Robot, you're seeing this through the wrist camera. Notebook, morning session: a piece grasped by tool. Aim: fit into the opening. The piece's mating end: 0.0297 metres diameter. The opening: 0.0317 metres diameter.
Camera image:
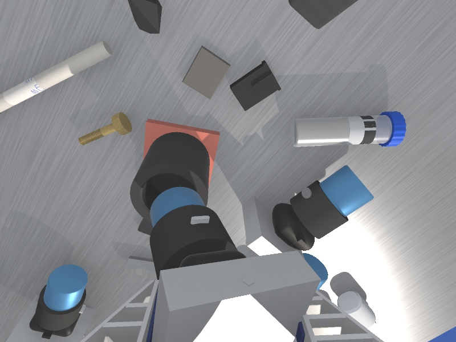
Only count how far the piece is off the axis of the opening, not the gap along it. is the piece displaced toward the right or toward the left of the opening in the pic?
toward the right
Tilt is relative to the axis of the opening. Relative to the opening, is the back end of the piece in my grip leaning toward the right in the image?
Yes
